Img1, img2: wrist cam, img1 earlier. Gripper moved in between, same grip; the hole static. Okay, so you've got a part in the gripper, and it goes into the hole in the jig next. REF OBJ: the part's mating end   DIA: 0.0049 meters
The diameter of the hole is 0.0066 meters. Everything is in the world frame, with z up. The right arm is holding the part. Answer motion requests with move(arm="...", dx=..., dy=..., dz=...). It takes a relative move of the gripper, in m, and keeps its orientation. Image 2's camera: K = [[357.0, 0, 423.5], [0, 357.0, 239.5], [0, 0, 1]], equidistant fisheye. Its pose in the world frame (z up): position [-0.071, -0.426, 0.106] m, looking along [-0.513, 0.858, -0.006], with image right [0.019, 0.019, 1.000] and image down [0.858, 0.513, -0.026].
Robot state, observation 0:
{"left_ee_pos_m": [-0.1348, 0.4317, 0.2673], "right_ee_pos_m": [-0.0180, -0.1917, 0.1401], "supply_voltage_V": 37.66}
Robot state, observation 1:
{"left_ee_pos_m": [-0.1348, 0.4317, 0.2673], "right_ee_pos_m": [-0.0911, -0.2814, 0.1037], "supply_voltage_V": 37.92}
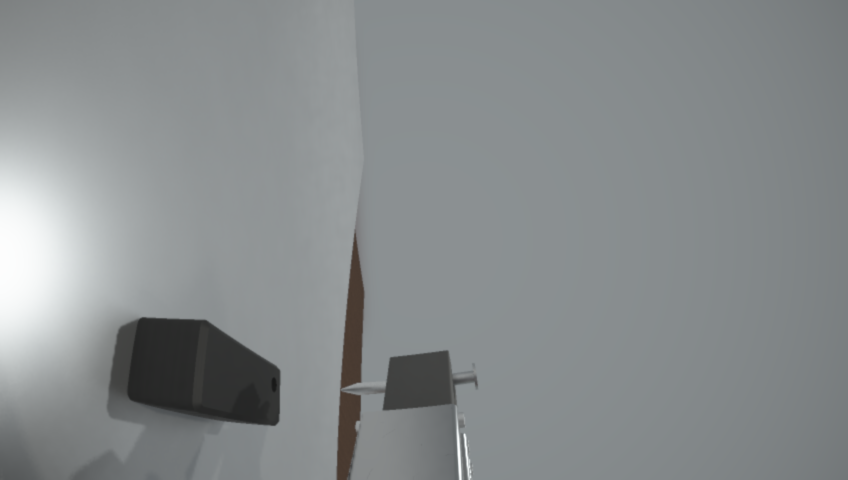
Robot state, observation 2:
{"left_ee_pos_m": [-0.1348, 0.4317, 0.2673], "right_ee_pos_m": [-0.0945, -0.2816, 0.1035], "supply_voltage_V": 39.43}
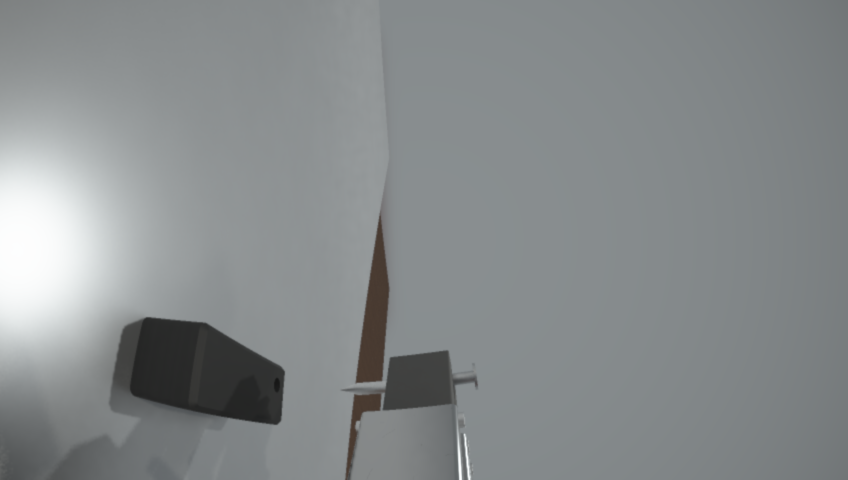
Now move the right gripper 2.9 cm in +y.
move(arm="right", dx=0.0000, dy=0.0290, dz=0.0000)
